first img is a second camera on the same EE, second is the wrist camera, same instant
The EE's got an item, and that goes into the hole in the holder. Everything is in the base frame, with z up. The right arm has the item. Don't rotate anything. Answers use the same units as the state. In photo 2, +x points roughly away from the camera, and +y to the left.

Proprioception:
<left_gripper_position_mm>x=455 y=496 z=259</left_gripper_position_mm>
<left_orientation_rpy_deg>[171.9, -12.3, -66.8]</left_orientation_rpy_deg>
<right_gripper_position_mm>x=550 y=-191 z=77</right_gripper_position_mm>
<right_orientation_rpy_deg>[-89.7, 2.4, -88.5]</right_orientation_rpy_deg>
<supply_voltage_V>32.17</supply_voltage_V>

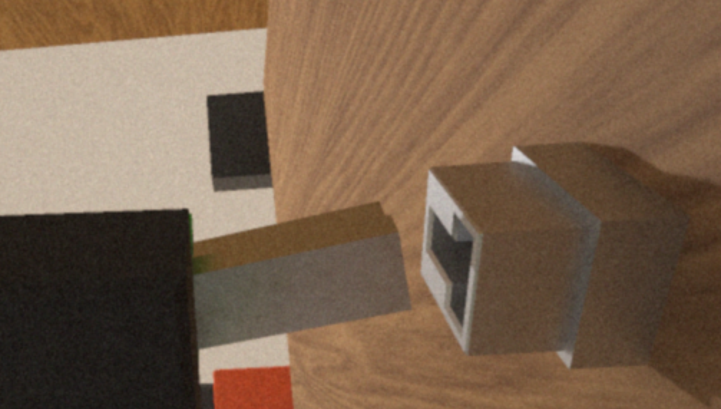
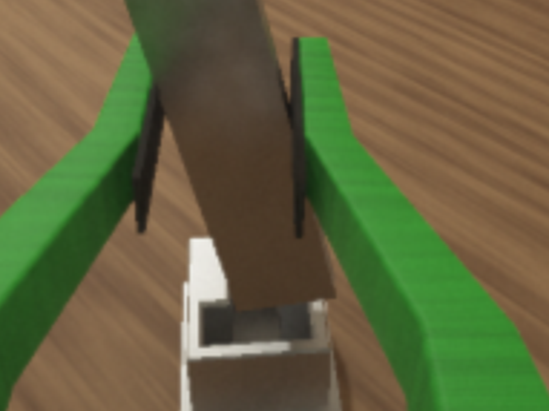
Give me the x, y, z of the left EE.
x=455 y=496 z=259

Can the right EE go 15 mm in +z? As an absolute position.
x=550 y=-191 z=92

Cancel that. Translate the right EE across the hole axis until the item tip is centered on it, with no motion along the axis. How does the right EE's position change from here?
x=2 y=5 z=0
